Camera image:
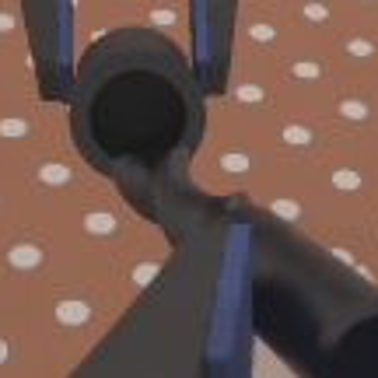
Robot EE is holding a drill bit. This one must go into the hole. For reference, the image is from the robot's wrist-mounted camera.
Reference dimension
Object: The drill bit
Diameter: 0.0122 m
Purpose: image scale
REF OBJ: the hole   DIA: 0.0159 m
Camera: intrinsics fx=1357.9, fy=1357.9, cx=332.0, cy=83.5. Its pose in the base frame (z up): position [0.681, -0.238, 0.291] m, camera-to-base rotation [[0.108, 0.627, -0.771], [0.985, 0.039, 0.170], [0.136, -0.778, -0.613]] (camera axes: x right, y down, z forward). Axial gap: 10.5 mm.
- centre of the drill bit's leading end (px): (147, 168)
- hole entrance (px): (138, 118)
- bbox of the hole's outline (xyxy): [89, 70, 186, 165]
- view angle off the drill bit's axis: 18°
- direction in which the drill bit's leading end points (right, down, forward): [-0.36, -0.14, 0.92]
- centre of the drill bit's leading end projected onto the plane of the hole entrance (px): (145, 154)

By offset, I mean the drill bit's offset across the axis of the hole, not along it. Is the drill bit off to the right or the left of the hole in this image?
The right

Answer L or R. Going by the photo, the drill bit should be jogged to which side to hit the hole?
L

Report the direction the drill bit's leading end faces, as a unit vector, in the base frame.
[-0.84, -0.20, -0.51]

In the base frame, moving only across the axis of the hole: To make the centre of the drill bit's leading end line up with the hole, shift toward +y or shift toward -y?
-y

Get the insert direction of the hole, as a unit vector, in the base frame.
[-0.87, 0.00, -0.50]

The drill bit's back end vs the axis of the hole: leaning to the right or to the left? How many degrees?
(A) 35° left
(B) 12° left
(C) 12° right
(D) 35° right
C

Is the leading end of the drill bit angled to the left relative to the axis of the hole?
yes

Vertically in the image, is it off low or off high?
Low

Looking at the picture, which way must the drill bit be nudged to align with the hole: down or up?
Up

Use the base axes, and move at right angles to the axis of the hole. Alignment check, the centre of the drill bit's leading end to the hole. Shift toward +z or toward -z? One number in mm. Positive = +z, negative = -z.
5.3
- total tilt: 12°
